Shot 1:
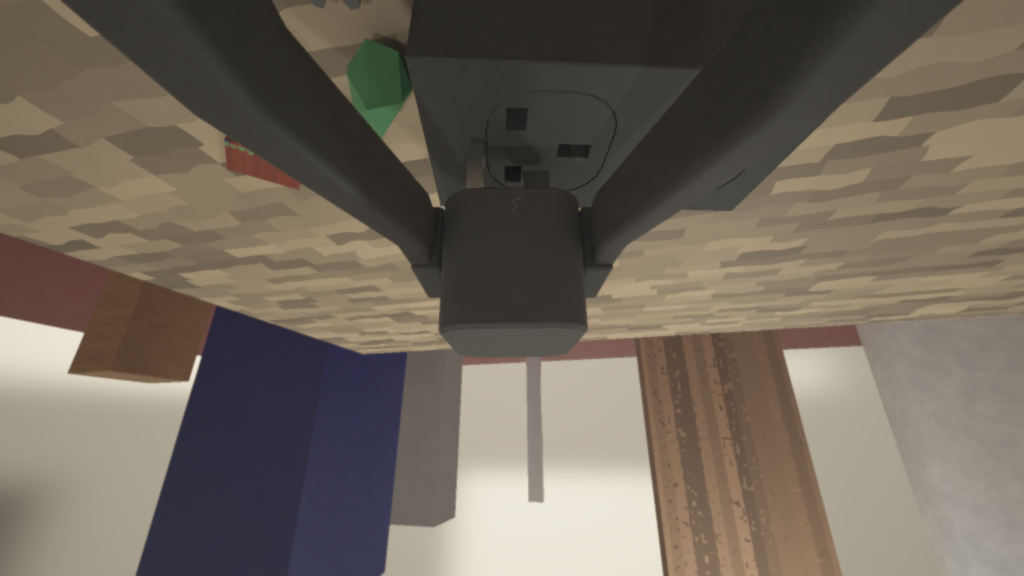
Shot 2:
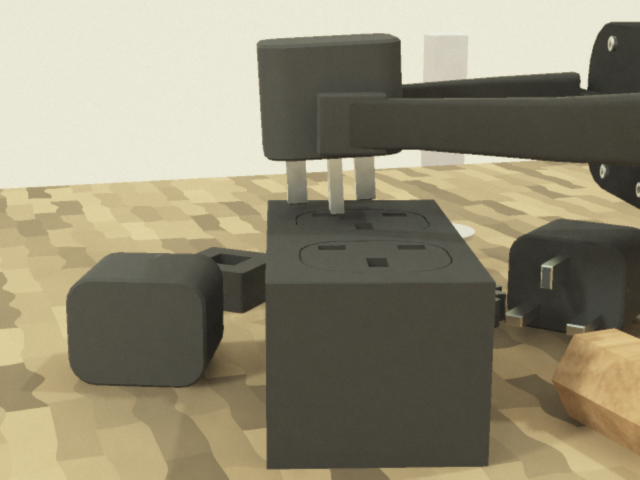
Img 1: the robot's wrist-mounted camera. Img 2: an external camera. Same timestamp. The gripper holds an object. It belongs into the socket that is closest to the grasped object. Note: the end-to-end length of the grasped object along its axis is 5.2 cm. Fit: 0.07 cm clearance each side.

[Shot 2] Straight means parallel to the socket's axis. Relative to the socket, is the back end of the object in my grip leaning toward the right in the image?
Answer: No
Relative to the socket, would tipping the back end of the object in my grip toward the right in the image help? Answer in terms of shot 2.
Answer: Yes
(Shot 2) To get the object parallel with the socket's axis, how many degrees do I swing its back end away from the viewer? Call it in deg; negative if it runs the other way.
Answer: 1.0
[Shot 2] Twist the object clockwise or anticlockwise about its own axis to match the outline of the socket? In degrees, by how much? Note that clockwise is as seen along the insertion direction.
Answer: clockwise, 2.3°
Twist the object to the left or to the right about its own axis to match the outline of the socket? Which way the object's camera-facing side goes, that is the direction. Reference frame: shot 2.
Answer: left
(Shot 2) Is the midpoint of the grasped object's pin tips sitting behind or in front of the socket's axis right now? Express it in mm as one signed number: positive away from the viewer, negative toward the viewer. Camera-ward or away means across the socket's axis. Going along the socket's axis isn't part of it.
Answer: 9.8
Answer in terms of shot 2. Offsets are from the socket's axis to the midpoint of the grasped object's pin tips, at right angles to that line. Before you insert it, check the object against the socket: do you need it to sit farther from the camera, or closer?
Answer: Closer
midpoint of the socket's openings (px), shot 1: (547, 150)
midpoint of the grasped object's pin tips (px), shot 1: (510, 173)
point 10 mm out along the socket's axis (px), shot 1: (548, 179)
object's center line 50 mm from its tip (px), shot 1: (512, 336)
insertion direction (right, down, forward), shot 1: [0.00, -0.93, 0.37]
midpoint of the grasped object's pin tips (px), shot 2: (334, 207)
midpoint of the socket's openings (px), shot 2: (362, 221)
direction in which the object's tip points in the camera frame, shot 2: [0.05, 0.97, 0.24]
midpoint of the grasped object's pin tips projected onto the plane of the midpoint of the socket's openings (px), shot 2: (334, 214)
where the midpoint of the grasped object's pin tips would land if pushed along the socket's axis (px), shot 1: (510, 167)
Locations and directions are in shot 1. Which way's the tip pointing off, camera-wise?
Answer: Toward the camera.
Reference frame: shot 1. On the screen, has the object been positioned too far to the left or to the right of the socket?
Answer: It has been positioned too far to the left.
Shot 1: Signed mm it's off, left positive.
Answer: 11.0 mm
